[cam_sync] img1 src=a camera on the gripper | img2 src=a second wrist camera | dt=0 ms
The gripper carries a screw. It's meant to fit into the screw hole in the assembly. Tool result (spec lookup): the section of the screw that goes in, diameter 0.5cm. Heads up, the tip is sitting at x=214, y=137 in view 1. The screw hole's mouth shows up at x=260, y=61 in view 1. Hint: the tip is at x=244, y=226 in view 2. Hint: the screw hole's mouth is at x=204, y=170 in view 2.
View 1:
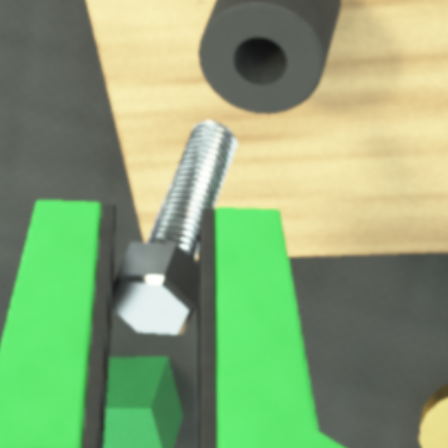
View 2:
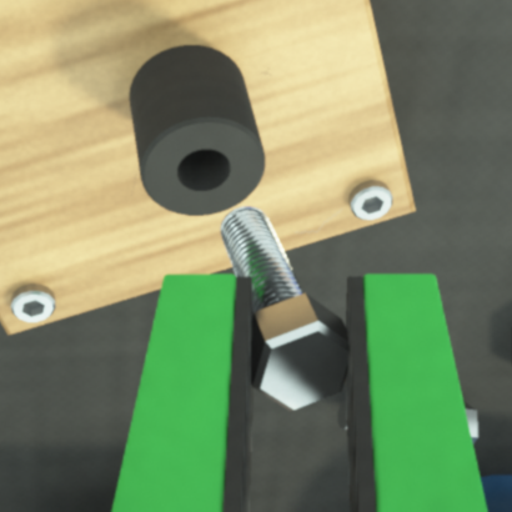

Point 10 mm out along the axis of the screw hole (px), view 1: x=243, y=110
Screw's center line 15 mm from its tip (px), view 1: x=173, y=243
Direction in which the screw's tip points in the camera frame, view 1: [0.29, -0.74, 0.60]
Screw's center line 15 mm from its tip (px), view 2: x=281, y=312
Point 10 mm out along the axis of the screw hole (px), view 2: x=217, y=232
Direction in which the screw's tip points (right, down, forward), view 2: [-0.25, -0.46, 0.85]
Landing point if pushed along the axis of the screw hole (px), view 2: x=226, y=150
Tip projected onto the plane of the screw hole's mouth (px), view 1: x=235, y=76

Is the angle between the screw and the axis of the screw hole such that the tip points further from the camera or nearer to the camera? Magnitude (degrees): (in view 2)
10 degrees further

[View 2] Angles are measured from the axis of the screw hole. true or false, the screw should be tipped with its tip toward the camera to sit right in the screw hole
true

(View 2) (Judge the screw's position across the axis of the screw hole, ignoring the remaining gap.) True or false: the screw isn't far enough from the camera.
True

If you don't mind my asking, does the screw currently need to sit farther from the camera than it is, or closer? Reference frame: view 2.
farther

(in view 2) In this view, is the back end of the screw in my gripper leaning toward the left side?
No

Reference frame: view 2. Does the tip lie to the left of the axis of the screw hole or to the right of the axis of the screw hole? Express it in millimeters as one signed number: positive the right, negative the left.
2.7

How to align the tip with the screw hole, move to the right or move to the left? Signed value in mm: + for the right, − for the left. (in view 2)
-2.7

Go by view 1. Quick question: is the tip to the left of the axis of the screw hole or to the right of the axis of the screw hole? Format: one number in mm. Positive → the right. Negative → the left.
-1.9

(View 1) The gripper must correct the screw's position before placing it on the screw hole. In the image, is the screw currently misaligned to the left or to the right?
To the left
